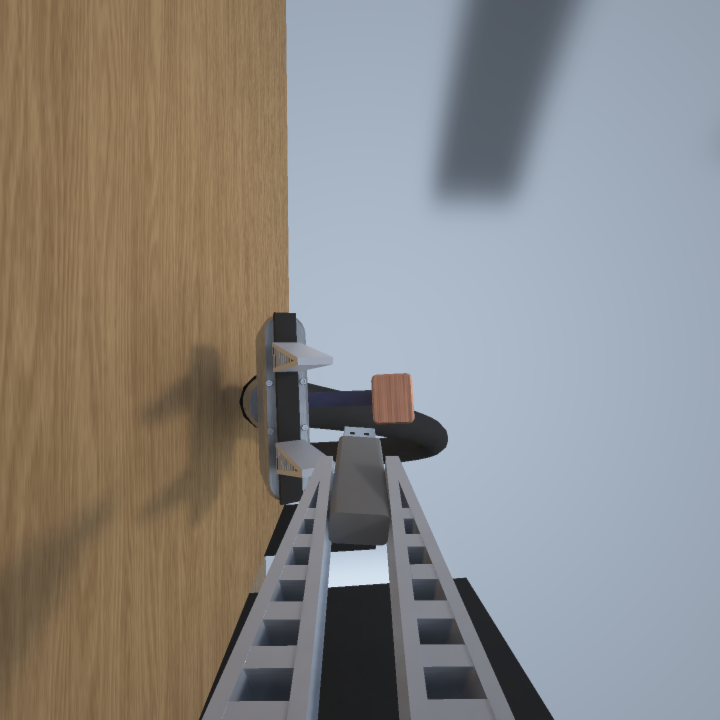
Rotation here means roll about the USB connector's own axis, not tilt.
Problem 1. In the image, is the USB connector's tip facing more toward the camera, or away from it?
Away
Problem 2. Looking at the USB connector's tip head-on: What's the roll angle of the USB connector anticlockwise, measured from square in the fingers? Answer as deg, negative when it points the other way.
4
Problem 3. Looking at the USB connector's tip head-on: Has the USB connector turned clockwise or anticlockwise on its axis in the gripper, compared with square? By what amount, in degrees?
Anticlockwise, 4°
